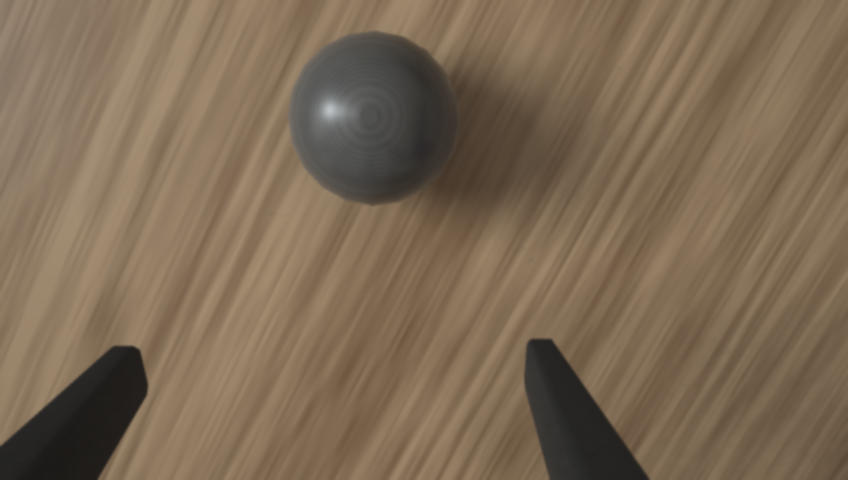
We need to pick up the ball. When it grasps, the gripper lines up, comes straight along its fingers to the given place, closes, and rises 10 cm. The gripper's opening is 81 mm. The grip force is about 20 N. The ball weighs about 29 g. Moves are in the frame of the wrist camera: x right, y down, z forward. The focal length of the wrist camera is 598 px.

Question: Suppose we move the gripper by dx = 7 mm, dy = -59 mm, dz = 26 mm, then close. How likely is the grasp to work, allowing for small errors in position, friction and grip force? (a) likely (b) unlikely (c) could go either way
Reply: a

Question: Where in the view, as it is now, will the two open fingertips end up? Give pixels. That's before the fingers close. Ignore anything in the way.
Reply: (219, 115) and (535, 112)

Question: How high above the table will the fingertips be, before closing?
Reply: 28 mm

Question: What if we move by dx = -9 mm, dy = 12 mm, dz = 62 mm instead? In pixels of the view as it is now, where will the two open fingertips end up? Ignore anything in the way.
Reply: (209, 362) and (465, 358)

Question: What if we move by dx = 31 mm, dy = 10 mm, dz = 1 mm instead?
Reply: (291, 414) and (666, 407)

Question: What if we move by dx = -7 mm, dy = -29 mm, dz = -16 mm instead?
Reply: (68, 228) and (503, 223)
